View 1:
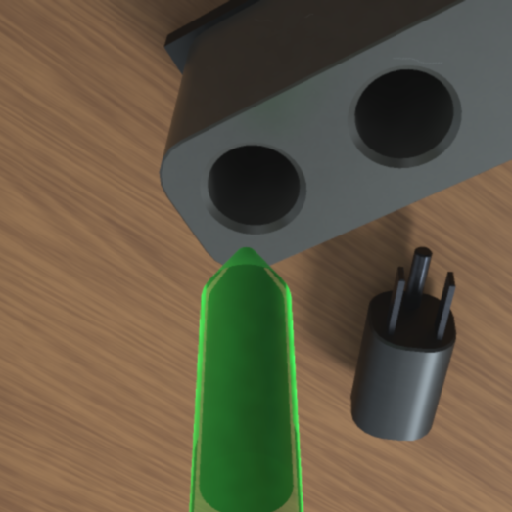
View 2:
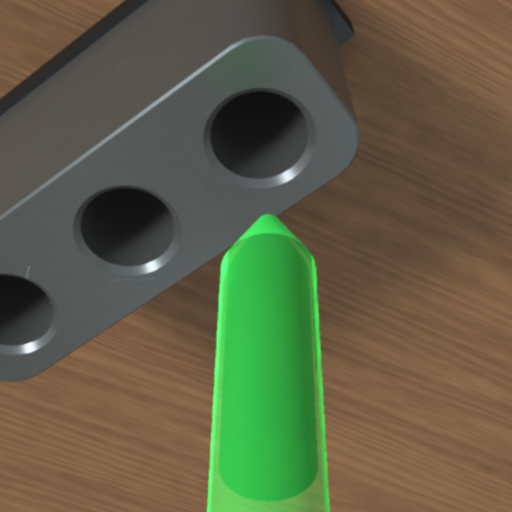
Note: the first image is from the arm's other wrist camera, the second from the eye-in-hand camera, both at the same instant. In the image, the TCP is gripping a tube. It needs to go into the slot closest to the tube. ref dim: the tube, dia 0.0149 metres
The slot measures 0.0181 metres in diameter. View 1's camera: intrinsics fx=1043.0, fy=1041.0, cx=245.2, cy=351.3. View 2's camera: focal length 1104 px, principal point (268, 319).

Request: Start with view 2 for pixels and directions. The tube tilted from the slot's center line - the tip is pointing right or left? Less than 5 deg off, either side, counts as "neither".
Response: neither
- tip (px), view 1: (246, 255)
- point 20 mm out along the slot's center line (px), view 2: (266, 198)
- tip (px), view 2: (268, 223)
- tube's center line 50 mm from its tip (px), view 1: (246, 459)
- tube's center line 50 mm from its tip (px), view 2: (268, 440)
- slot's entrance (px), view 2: (259, 139)
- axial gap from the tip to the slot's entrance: 25.1 mm
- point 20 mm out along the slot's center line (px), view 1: (247, 248)
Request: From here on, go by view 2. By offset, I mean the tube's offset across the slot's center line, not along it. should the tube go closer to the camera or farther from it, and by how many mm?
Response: closer to the camera, 1.8 mm
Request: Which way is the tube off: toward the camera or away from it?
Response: Away from the camera, 1.8 mm.
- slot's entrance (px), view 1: (253, 189)
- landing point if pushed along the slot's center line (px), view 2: (260, 148)
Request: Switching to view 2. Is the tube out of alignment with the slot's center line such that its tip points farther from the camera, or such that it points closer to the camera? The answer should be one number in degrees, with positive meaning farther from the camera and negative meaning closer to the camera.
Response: -1
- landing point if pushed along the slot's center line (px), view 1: (253, 181)
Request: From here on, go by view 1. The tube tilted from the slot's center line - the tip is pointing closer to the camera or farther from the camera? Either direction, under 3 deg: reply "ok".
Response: ok
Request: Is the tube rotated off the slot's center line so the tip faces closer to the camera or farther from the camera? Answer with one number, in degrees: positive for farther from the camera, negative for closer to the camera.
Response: 1
